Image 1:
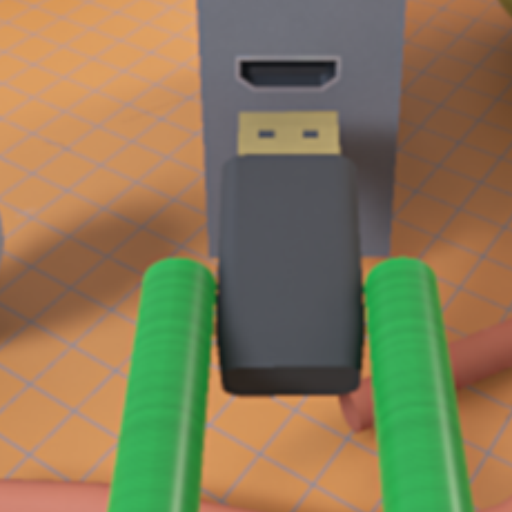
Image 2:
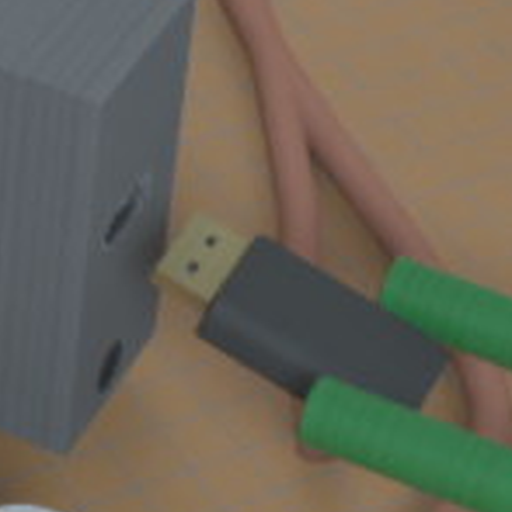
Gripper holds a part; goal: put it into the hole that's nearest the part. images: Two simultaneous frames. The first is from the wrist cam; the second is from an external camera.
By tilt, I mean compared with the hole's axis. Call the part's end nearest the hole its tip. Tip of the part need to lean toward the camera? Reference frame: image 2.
No

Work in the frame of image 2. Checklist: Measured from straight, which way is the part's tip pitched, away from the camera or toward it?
The tip is pitched 11° toward the camera.

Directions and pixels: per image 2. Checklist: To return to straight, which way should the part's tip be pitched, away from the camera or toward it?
The tip should be pitched 11° away from the camera.

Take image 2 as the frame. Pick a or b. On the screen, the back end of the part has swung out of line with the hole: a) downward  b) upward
a

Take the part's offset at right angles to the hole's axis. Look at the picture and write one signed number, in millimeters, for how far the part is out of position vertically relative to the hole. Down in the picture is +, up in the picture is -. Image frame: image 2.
+3 mm

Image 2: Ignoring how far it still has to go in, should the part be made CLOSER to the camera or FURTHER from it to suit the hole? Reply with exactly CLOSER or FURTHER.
CLOSER

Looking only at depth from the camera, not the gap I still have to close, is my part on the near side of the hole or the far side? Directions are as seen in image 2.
It's on the far side.
